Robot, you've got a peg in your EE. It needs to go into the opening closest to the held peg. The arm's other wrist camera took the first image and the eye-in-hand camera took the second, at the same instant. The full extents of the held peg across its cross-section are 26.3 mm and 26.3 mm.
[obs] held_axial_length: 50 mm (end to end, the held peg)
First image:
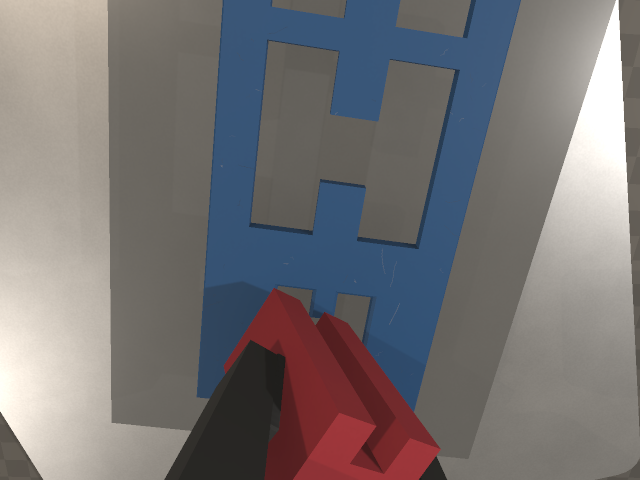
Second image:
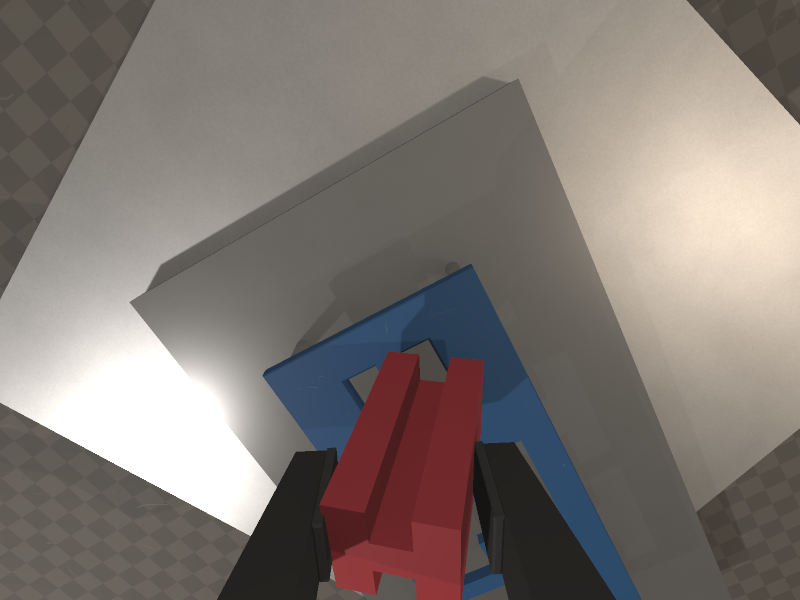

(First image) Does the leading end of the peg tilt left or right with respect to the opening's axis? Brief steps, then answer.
Leading end at (287, 343)
30 mm back along its center line: (320, 414)
If it were straight, that would be at (280, 417)
The difference has a component of 39.8 px right
At about 4.44 px/mm, that's 39.8 / 4.44 = 9.0 mm
Its tail end leans asin(9.0 / 30) = 17° that way, so its leading end points left
Final answer: left
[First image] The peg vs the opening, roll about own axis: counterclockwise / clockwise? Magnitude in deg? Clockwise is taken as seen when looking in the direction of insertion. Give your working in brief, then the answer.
Across its leading end, its midline runs from (263, 380) to (312, 306)
Matched to the opening, that would run from (282, 382) to (293, 302)
So it's rolled about 26° clockwise
Final answer: clockwise, 26 degrees
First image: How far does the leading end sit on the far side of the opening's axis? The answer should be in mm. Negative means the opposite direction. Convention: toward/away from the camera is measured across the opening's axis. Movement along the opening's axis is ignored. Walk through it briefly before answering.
The first image: leading end at (287, 343), opening at (318, 334)
The second image: leading end at (435, 393), opening at (408, 398)
Let g be the gap along the axis, d the offset away from the first image's camera, and s the offset to the right in the first image
s ≈ -9.0 mm
In the first image it looks 2.2 mm out along the axis: 0.52 g + 0.85 d + 0.05 s = 2.2
In the second image it looks -0.8 mm out along the axis: 0.53 g - 0.73 d + 0.44 s = -0.8
Solving: g = 5.6 mm, d = -0.3 mm
Final answer: -0.3
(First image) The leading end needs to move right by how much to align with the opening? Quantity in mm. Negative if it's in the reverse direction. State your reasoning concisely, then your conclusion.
Leading end at (287, 343), opening at (318, 334)
Gap along the axis ≈ 5.5 mm
Pushed straight in, it lands at (288, 333)
Its miss has a component of 30.4 px left
Scale that way ≈ 3.37 px/mm
Offset = 30.4 / 3.37 = 9.0 mm
Final answer: 9.0
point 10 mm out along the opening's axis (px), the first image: (319, 354)
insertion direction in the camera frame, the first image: [-0.02, -0.33, 0.94]
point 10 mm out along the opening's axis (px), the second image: (409, 417)
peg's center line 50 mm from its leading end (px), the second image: (392, 561)
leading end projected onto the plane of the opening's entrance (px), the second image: (434, 383)
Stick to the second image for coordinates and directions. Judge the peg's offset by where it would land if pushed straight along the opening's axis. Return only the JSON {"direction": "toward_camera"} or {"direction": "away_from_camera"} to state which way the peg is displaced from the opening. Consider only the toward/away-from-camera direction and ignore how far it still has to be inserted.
{"direction": "toward_camera"}
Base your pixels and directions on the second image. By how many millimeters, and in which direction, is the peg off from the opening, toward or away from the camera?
4.0 mm toward the camera
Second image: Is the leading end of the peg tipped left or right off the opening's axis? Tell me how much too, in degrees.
right, 16 degrees
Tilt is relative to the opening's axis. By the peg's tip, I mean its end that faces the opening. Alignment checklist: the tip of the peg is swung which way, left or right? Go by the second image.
right
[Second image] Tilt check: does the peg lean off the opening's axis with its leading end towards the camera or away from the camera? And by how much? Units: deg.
towards, 8 degrees
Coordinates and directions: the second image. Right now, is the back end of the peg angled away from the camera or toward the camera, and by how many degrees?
Away from the camera, 8 degrees
